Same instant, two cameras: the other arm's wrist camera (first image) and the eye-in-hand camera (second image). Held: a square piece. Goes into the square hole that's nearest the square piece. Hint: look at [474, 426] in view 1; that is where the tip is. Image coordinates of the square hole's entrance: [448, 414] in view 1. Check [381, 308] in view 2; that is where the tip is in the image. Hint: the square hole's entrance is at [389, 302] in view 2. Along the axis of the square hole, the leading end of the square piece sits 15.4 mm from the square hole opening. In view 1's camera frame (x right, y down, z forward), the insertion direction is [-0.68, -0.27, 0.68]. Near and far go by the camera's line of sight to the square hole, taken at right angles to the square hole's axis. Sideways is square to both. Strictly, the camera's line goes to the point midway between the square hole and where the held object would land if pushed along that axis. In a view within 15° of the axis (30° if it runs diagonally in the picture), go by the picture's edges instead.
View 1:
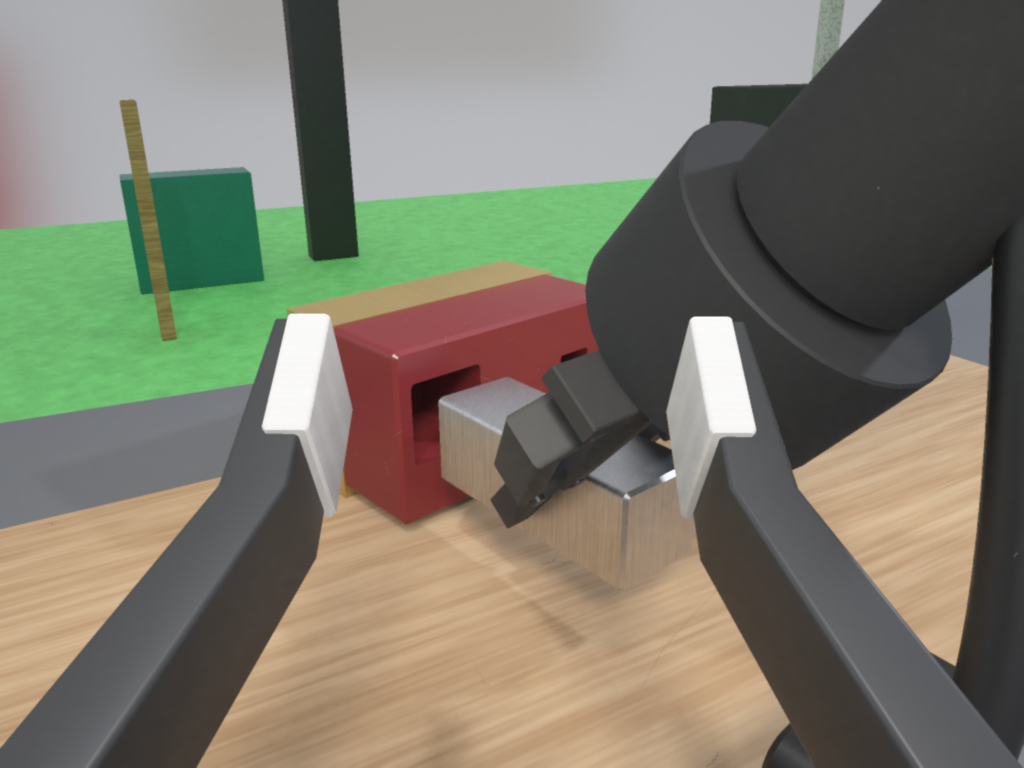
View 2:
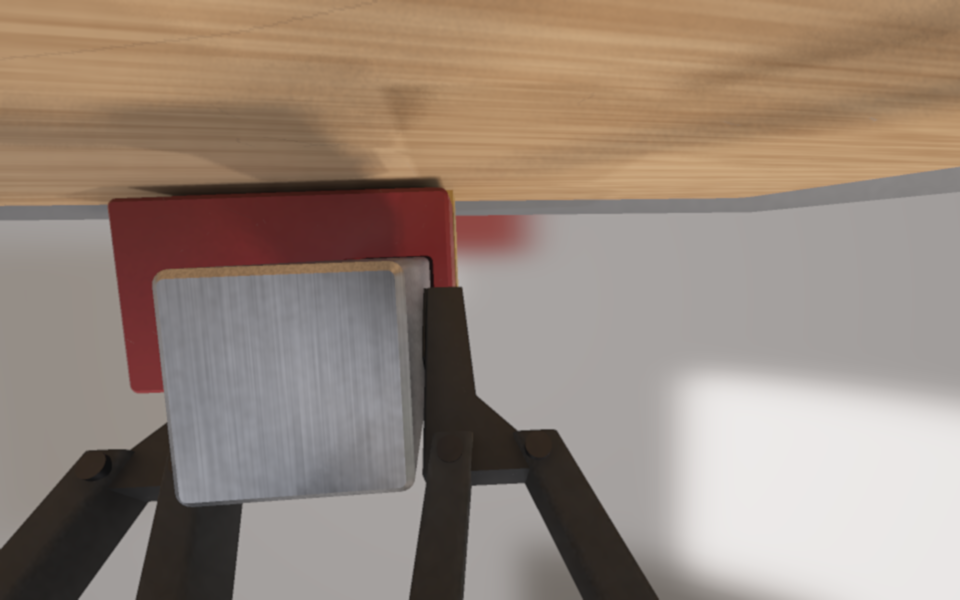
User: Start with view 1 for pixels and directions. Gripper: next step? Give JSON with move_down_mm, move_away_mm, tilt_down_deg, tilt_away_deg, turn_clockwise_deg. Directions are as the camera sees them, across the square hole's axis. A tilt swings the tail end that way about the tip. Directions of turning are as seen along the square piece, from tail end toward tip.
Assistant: {"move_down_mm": 0.0, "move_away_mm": 0.0, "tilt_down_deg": -2, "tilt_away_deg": 2, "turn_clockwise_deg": 0}
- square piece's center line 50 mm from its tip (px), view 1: [569, 477]
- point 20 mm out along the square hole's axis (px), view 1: [482, 430]
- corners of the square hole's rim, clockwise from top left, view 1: [410, 385], [480, 362], [482, 440], [415, 466]
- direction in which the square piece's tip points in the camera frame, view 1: [-0.64, -0.29, 0.71]
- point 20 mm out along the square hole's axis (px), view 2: [378, 310]
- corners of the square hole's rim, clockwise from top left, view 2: [339, 258], [432, 255], [437, 346], [346, 349]
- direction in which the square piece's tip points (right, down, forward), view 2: [-0.07, -0.10, 0.99]
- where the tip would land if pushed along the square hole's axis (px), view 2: [389, 303]
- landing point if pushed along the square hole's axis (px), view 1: [448, 414]

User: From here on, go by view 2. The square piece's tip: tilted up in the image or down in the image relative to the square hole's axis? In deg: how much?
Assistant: down, 1°
